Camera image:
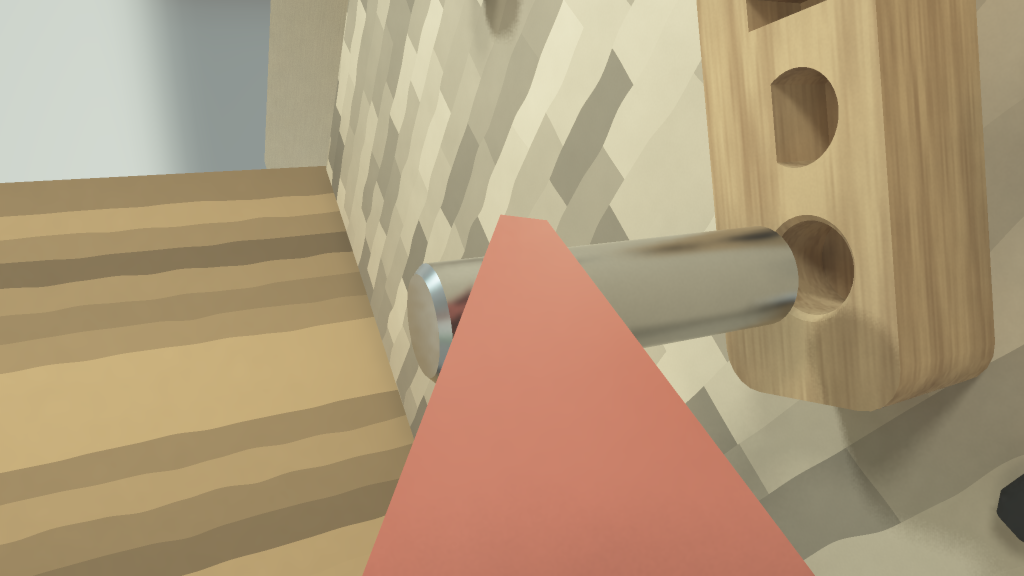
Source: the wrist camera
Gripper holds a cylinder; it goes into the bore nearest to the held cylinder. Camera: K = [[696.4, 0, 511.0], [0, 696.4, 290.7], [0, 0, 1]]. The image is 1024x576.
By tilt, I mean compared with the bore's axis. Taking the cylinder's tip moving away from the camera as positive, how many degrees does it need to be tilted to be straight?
3°

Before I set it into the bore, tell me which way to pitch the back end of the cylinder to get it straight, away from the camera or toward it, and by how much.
Toward the camera by 3°

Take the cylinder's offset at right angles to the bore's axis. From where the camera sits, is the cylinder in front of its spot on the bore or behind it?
in front

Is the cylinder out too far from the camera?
No

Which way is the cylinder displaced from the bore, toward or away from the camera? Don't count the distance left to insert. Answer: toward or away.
toward
